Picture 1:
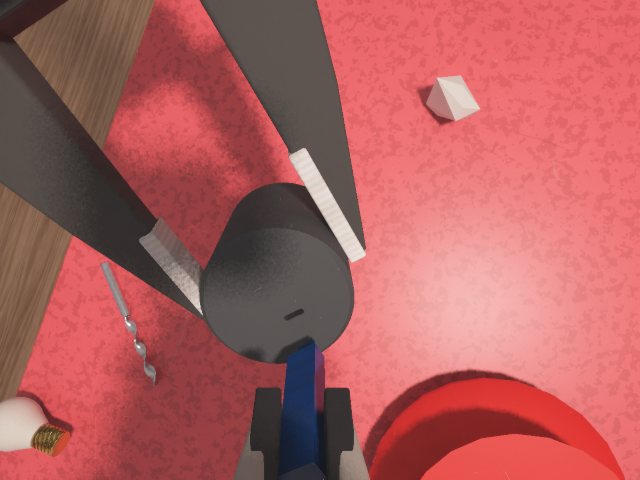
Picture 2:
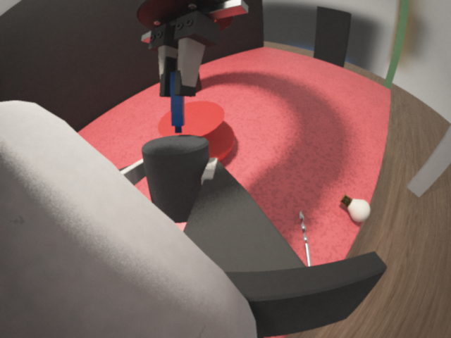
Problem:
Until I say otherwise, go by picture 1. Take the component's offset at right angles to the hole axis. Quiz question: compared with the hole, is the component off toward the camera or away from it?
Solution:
Away from it

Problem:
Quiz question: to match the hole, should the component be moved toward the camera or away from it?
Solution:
Toward it

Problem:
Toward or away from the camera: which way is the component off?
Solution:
Away from the camera

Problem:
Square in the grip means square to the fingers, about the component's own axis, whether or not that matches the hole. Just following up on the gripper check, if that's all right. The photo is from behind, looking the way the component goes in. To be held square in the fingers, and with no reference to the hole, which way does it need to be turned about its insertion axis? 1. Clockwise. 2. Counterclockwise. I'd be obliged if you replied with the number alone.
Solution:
1

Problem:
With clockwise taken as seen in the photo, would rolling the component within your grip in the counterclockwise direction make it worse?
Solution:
Yes

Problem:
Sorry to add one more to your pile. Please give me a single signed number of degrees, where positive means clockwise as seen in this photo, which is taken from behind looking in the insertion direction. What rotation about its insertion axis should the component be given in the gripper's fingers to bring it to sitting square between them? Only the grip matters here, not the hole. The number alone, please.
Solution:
31

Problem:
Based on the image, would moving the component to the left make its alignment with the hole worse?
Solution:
No

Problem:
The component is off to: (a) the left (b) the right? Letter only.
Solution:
b

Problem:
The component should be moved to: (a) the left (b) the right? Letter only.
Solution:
a
